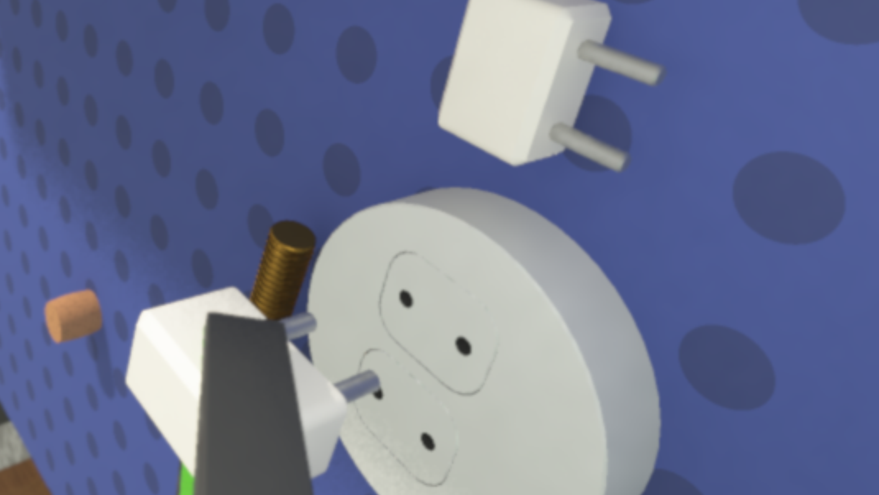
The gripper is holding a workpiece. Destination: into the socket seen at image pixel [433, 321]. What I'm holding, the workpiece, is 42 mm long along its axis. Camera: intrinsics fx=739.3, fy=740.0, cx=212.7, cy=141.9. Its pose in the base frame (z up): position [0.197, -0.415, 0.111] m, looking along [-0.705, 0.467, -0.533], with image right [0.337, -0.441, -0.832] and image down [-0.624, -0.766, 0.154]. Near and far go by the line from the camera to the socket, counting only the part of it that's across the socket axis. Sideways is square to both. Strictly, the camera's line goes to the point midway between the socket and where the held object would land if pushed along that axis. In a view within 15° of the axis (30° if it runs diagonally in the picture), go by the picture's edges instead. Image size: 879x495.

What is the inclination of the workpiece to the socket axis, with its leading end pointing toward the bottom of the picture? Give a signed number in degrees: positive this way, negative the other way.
+1
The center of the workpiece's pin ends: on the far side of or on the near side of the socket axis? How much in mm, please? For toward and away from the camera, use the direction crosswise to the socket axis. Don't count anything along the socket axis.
12 mm to the near side
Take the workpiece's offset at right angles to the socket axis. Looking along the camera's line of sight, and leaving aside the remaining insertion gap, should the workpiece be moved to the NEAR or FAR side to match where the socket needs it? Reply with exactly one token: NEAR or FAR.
FAR
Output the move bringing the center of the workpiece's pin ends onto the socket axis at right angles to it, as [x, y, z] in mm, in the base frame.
[-12.0, 0.3, 0.0]
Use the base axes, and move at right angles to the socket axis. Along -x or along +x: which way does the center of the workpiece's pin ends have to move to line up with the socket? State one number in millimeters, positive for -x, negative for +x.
+12
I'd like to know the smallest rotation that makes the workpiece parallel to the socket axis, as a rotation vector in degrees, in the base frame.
[0, -5, 0]
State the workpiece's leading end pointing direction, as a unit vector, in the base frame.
[-0.08, 0.00, -1.00]
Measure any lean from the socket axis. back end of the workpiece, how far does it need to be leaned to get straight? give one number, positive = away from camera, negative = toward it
+5°
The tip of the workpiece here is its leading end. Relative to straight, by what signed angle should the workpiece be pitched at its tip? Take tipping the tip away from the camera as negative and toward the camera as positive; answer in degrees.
+5°
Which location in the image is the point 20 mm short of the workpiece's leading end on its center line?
(269, 376)
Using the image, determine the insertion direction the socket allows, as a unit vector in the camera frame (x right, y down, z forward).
[0.83, -0.15, 0.53]
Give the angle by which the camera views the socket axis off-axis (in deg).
46
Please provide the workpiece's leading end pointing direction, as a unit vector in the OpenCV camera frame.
[0.80, -0.10, 0.59]
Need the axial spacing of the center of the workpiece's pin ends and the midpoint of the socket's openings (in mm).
39
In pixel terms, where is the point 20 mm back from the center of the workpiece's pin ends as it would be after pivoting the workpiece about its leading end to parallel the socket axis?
(265, 380)
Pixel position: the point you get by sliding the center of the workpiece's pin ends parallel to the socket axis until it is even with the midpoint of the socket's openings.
(461, 299)
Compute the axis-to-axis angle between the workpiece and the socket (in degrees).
5
